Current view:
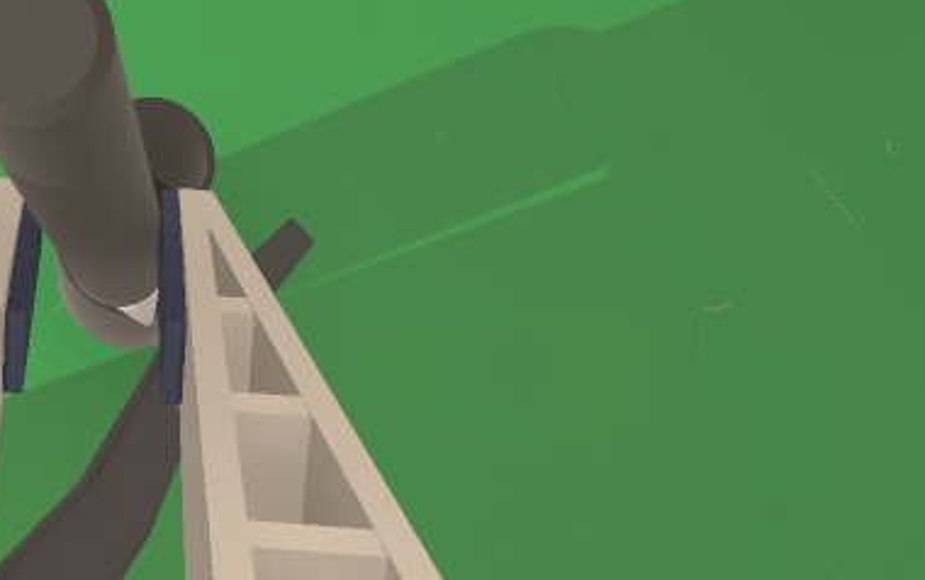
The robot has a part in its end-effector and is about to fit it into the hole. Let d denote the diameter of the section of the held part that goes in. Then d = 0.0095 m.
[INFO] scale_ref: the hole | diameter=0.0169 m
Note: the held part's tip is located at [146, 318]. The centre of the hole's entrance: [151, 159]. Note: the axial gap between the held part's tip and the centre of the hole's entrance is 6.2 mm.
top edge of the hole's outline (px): [149, 104]
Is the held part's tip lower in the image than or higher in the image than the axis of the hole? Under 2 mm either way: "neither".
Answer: lower
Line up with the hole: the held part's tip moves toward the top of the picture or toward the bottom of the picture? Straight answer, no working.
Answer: up
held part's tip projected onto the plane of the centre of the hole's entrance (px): [145, 324]
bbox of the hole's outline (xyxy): [96, 105, 206, 214]
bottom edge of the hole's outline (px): [153, 215]
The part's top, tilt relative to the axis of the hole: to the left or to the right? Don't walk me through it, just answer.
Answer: left
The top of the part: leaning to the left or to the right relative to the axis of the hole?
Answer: left
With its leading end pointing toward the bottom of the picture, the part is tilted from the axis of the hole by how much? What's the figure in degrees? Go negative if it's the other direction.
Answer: 1
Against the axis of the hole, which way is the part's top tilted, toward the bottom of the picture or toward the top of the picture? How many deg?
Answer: up, 1 degree
